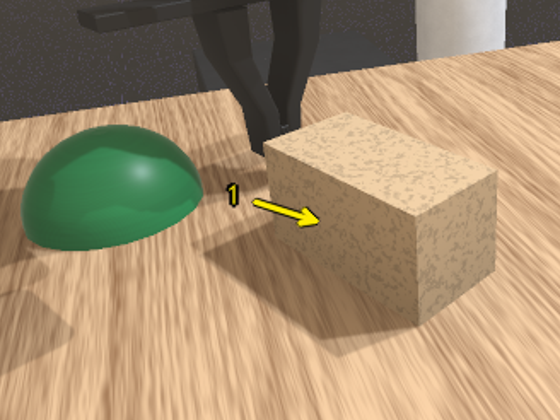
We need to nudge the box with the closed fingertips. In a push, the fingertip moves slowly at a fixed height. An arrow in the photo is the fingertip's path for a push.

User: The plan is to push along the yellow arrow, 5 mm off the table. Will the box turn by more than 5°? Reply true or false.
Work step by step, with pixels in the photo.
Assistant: The push goes from (255, 202) to (315, 220).
In the photo, it goes mostly right.
The center of mass is at (378, 206). Projected to the push's height, it's at (380, 241).
The push's line passes through the center of mass.
Pushing right, through the center of mass, slides it with almost no turn.
Answer: false
